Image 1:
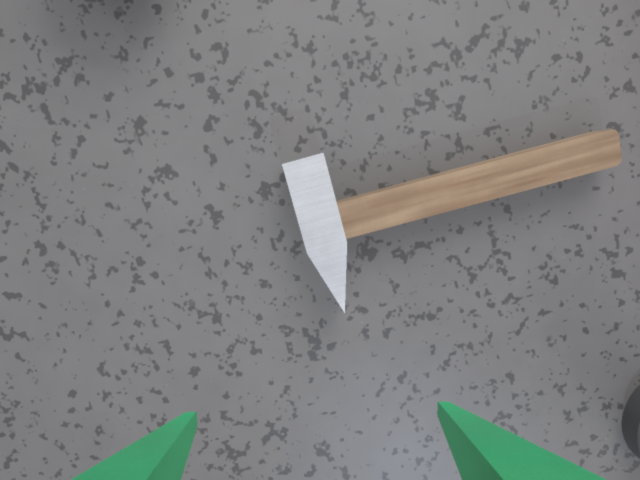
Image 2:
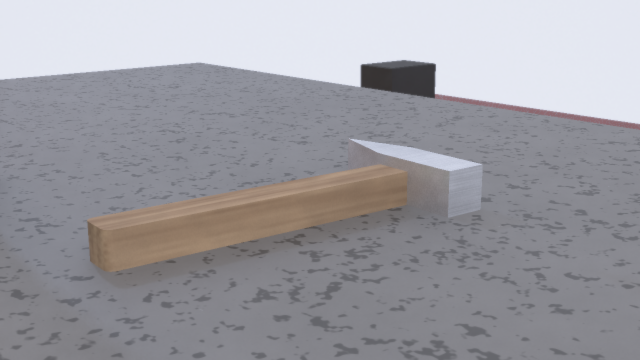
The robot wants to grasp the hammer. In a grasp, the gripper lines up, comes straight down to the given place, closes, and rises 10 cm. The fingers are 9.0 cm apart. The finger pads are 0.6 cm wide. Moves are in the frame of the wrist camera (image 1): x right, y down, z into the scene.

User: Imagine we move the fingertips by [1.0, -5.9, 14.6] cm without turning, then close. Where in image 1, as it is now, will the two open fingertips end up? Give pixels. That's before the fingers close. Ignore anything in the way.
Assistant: [270, 250] and [395, 246]

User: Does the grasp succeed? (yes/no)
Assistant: yes
